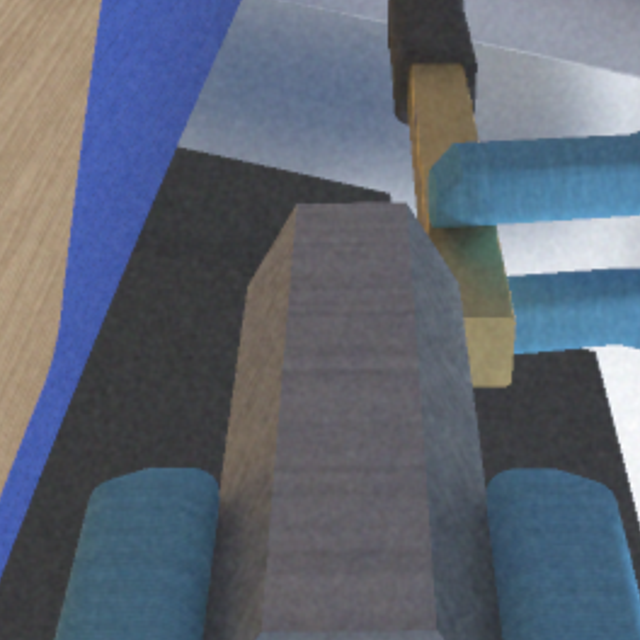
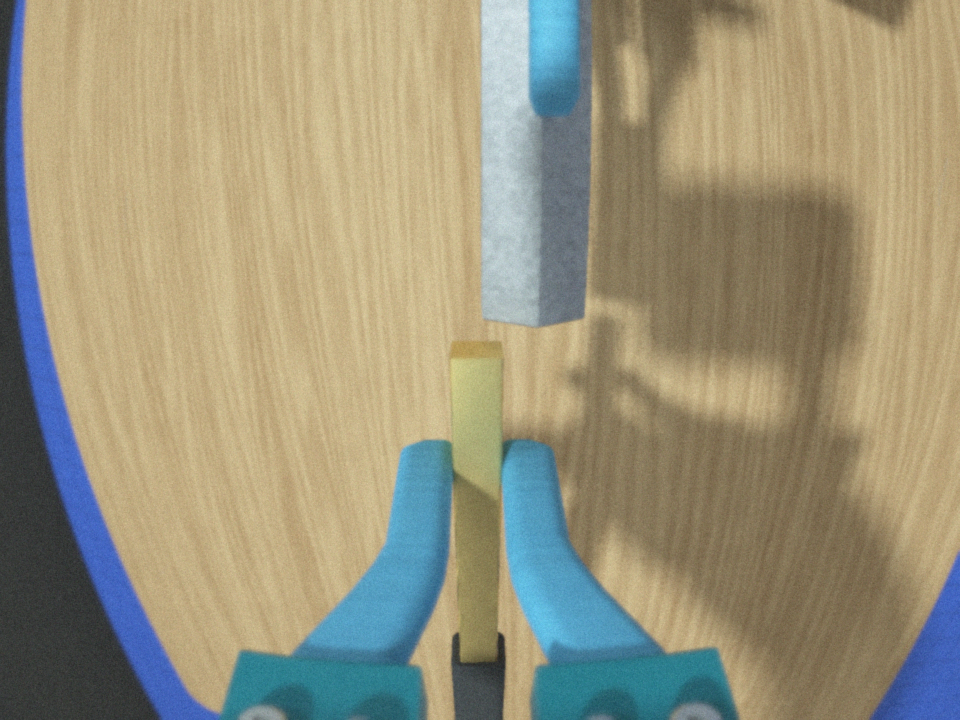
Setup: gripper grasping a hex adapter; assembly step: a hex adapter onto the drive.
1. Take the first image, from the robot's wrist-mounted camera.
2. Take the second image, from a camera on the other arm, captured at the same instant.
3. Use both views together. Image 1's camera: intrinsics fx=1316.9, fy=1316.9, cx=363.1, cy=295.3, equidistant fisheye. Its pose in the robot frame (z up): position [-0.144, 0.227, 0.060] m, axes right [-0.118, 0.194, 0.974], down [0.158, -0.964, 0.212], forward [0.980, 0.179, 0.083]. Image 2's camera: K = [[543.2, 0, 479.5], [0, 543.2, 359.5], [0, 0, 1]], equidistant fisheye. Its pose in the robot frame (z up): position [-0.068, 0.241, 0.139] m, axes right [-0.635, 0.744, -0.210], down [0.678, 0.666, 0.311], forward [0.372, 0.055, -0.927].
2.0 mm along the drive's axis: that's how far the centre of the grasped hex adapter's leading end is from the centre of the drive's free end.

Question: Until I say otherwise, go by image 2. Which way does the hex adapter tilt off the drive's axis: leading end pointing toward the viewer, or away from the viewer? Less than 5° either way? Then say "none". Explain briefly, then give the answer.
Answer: If it were straight, the hex adapter would be seen about 74° from end-on
It's seen about 74° from end-on
Its tail end leans 74 - 74 = 0°
Final answer: none
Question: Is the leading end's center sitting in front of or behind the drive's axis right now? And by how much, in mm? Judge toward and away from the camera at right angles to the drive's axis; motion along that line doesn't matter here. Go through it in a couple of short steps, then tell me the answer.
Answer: Image 2: leading end at [530, 311], drive at [476, 349]
Image 1: leading end at [353, 283], drive at [473, 352]
Let g be the gap along the axis, d the offset away from image 2's camera, and s the offset to the right in image 2
s ≈ 6.9 mm
In image 2 it looks 5.1 mm out along the axis: 0.94 g + 0.34 d - 0.02 s = 5.1
In image 1 it looks -8.0 mm across the axis (right is positive): -0.98 d + 0.22 s = -8.0
Solving: g = 2.1 mm, d = 9.7 mm
Final answer: 9.7 mm behind
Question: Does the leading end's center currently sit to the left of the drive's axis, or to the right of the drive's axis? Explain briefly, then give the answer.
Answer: Leading end at [530, 311], drive at [476, 349]
Gap along the axis ≈ 2.0 mm
Pushed straight on, it lands at [530, 326]
Its miss has a component of 53.1 px to the right
Scale that way ≈ 7.72 px/mm
Offset = 53.1 / 7.72 = 6.9 mm
Final answer: Right
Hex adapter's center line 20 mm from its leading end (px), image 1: [352, 448]
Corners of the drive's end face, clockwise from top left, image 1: [433, 317], [516, 318], [510, 386], [431, 386]
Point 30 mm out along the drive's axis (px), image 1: [509, 626]
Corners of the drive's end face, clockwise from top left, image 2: [451, 341], [501, 340], [504, 358], [449, 358]
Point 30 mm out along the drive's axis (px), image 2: [475, 94]
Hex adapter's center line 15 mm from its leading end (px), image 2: [532, 202]
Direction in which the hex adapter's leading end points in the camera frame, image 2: [0.00, 0.93, 0.36]
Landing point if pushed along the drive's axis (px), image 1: [353, 269]
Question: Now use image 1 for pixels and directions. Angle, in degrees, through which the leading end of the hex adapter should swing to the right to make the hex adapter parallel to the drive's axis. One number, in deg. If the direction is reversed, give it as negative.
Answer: 0
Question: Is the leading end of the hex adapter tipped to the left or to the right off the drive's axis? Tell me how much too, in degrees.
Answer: 0°
